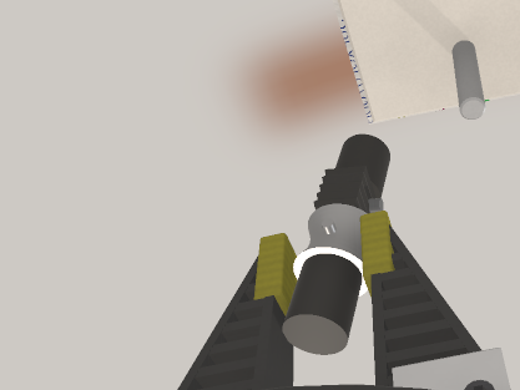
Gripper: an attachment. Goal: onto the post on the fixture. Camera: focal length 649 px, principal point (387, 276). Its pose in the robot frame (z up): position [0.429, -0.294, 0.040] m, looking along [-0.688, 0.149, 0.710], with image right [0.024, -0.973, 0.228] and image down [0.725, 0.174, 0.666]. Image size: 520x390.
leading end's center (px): (366, 153)
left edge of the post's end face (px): (461, 110)
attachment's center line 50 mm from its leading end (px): (321, 313)
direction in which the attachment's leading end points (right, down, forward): [0.15, -0.74, 0.65]
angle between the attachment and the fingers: 12.7°
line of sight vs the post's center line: 33.1°
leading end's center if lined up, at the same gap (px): (473, 112)
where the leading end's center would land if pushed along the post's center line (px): (366, 151)
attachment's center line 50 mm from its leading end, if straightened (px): (359, 310)
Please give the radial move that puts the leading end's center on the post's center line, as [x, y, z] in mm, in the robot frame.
[0.8, -27.0, -5.8]
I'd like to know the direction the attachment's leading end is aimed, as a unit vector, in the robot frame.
[-0.98, -0.18, 0.01]
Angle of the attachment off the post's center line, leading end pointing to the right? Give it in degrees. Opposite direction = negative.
+8.6
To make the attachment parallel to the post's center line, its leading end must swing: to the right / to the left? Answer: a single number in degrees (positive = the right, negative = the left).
-8.6
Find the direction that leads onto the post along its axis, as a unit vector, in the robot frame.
[-1.00, -0.03, 0.00]
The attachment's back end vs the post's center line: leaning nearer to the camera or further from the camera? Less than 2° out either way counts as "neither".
neither
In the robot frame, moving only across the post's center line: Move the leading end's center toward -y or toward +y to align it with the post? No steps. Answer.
-y
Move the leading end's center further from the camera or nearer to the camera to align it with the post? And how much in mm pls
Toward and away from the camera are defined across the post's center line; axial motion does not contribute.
nearer, 10 mm
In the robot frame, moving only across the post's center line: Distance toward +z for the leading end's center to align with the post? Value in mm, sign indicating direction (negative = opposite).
-6
